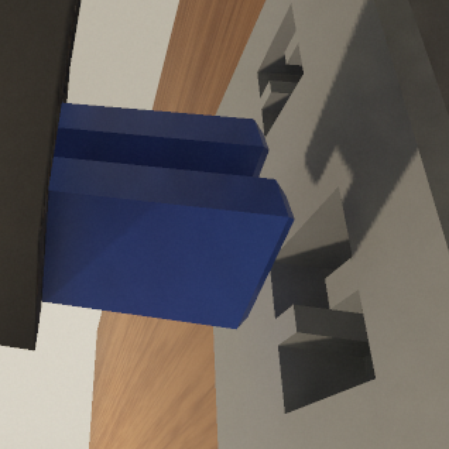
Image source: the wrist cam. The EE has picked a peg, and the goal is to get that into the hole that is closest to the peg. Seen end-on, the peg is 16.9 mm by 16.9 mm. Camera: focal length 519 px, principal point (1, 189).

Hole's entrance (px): (310, 306)
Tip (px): (255, 223)
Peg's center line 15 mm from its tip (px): (120, 208)
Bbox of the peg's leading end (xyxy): [228, 141, 294, 307]
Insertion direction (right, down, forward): [0.98, 0.11, -0.14]
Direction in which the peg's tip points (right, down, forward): [0.98, 0.11, -0.15]
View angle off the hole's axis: 67°
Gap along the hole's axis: 6 mm
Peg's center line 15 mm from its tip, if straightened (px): (120, 208)
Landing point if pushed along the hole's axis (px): (315, 230)
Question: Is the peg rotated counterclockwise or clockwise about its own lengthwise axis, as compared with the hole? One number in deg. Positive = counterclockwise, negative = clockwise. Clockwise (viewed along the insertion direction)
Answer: 19
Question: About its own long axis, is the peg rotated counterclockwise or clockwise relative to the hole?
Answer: Counterclockwise
